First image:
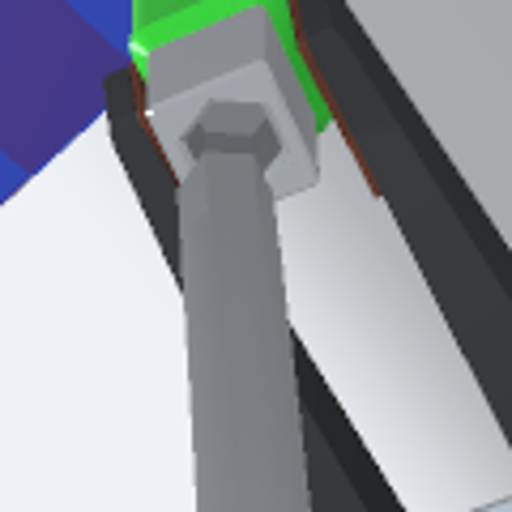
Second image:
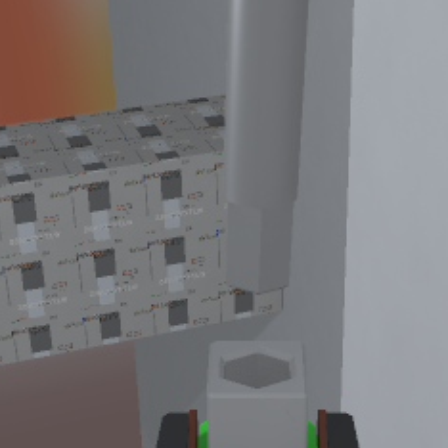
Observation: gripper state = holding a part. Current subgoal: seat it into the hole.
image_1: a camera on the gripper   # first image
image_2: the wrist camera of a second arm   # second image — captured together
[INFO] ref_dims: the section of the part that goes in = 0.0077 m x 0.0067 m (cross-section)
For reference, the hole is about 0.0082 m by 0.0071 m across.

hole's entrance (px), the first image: [233, 148]
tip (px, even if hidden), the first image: [225, 189]
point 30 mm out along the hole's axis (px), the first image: [237, 345]
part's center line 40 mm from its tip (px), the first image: [249, 469]
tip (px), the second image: [256, 280]
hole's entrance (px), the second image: [257, 366]
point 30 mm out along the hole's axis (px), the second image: [256, 102]
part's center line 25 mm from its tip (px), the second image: [266, 50]
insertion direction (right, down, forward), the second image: [0.01, 0.87, 0.50]
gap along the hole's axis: 9.6 mm
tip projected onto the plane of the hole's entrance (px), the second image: [256, 358]
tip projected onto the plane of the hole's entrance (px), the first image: [224, 130]
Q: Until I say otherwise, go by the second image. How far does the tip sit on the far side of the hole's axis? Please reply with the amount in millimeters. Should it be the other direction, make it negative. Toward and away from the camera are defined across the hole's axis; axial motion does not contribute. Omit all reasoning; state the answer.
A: +1.8
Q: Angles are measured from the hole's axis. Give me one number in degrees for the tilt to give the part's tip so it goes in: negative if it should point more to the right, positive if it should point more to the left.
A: -2°
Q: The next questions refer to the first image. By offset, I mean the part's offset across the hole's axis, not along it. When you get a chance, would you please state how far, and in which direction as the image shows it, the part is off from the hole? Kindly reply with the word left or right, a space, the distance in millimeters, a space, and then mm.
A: left 0.8 mm
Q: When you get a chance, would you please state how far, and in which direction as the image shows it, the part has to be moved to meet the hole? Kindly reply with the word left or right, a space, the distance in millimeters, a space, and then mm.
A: right 0.8 mm
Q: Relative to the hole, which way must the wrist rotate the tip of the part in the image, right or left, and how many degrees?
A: Right, 2 degrees
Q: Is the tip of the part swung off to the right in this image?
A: No.
